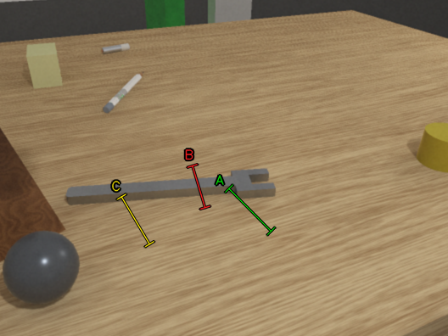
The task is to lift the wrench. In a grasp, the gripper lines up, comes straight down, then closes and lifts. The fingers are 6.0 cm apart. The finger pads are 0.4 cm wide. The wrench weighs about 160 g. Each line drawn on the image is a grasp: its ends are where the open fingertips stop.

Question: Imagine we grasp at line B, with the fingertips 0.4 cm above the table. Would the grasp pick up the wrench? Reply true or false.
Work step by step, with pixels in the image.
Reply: Open fingertips: (192, 165) and (205, 207)
Way in: clear.
The fingers overlap it by 0.4 cm from their tips.
Width at the pads: 1.3 cm
Once gripped, the pads press on it head-on.
Weight: about 160 g
Center of mass: (181, 188), 1.4 cm horizontally from the middle of where it's gripped
The pads can hold that.
Answer: true
